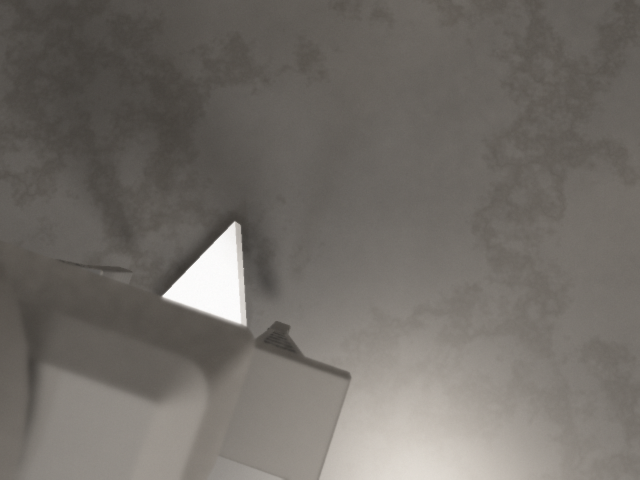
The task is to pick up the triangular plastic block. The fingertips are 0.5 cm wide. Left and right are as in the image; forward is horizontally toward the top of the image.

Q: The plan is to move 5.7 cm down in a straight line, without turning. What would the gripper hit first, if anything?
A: The table
